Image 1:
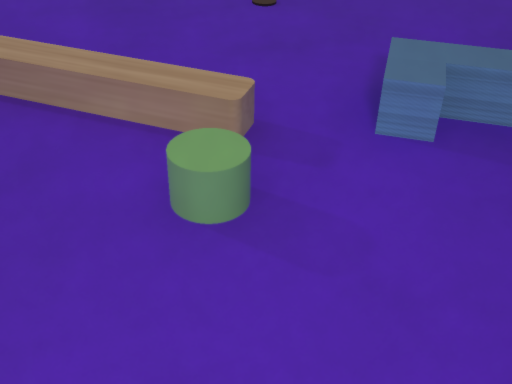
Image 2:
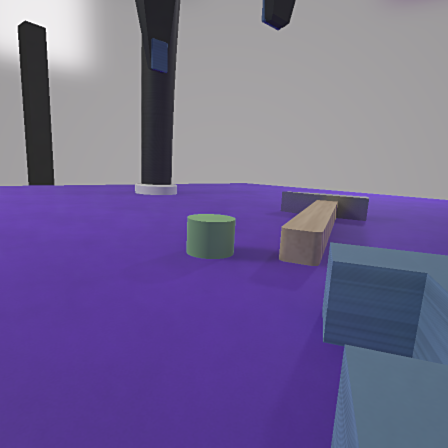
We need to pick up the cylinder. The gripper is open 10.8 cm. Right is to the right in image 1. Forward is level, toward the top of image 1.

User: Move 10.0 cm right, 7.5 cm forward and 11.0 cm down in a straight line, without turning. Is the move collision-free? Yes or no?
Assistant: No
